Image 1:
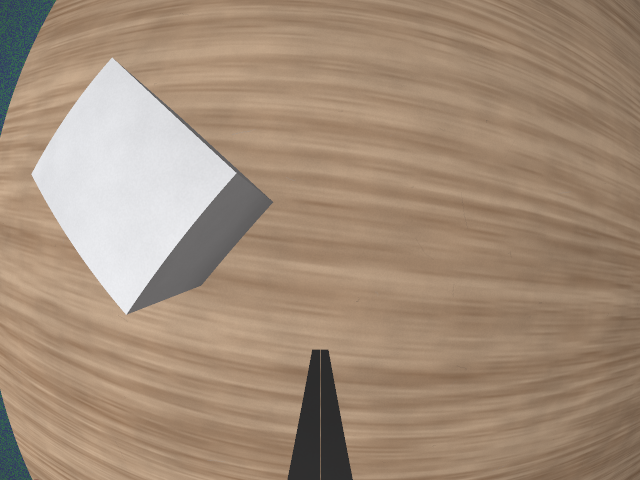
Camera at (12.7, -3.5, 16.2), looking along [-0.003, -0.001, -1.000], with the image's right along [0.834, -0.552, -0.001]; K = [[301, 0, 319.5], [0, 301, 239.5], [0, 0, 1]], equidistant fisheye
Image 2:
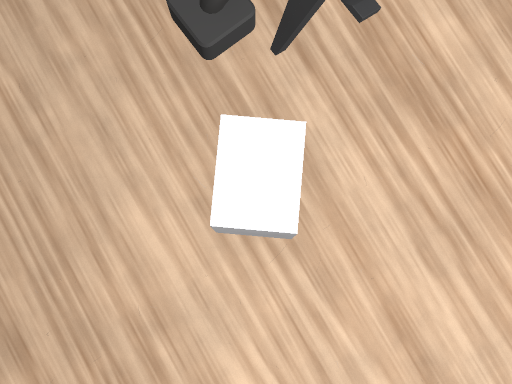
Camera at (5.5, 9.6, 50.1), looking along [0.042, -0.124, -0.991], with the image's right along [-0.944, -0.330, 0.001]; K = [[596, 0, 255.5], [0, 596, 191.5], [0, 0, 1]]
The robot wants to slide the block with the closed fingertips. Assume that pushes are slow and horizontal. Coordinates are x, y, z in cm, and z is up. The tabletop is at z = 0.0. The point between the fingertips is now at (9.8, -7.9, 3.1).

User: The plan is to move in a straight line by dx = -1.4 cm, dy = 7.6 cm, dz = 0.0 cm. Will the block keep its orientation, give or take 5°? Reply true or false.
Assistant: true

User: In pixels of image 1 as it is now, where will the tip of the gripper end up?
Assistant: (202, 234)
